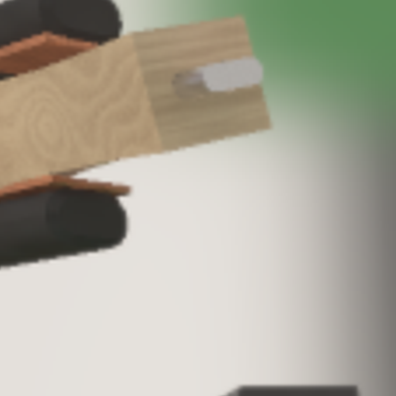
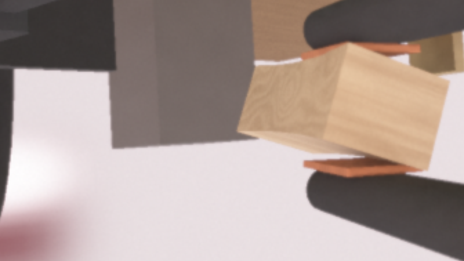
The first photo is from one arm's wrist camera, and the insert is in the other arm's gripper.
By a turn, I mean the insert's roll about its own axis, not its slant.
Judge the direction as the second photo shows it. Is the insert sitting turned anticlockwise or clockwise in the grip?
clockwise
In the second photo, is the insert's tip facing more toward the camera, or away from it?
away
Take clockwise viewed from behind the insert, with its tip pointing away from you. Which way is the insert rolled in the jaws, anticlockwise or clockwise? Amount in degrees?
clockwise, 18°
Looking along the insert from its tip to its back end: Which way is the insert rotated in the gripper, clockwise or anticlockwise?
anticlockwise
